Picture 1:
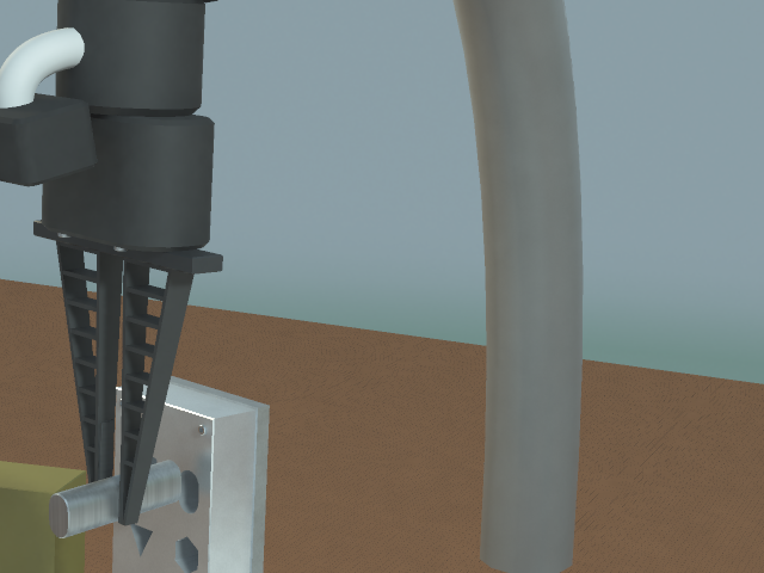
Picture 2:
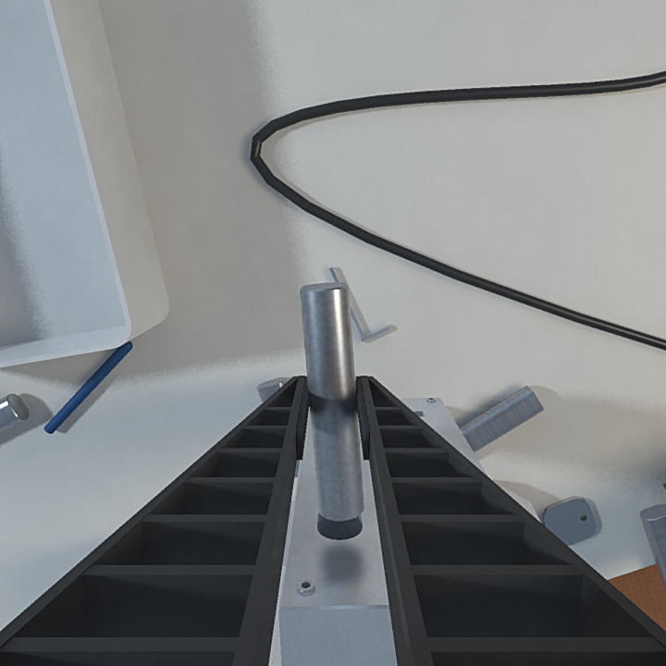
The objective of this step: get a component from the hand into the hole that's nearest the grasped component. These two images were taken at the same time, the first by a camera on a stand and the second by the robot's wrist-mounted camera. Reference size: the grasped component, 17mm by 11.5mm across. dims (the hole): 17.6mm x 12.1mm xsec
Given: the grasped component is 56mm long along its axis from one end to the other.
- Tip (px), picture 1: (171, 481)
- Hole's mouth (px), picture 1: (188, 491)
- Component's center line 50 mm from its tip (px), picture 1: (71, 512)
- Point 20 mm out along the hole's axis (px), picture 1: (148, 501)
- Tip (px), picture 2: (341, 504)
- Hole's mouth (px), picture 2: (339, 520)
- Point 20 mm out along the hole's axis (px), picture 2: (338, 451)
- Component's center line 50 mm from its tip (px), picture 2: (326, 311)
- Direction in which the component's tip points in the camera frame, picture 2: [0.08, 0.98, 0.18]
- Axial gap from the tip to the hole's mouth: 8.3 mm
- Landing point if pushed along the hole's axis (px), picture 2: (342, 533)
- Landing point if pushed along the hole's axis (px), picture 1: (188, 477)
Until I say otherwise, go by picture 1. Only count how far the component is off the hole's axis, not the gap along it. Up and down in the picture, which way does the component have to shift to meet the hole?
Down
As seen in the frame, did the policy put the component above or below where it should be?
Above
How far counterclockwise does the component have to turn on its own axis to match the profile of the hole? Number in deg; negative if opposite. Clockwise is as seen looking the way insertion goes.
-0.1
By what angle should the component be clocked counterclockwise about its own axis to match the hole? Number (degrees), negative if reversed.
-0.1
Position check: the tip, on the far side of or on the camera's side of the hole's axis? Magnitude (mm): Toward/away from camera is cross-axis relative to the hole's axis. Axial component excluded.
Camera's side, 1.8 mm
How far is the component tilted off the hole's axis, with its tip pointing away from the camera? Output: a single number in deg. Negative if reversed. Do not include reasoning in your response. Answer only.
2.1
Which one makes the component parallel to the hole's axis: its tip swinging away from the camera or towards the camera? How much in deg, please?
Towards, 2.1 degrees
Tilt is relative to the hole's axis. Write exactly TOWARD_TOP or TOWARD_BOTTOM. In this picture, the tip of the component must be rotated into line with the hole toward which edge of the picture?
TOWARD_BOTTOM
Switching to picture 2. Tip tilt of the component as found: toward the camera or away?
As found, the tip is tilted 1.8° toward the camera.
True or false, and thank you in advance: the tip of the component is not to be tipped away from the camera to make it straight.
False
